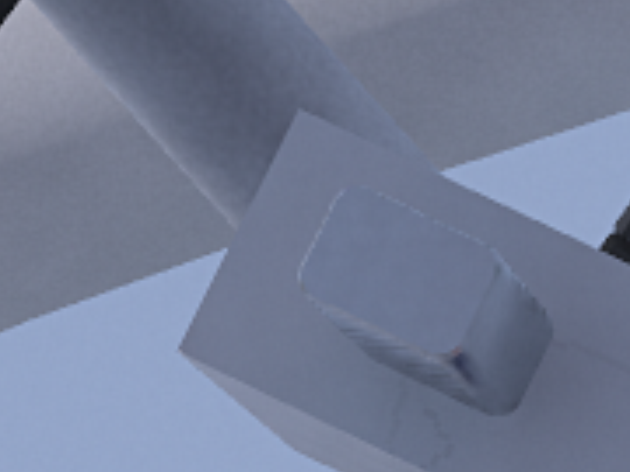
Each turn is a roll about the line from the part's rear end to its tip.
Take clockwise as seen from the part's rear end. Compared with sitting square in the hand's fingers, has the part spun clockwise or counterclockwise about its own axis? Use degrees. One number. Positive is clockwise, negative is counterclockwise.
9
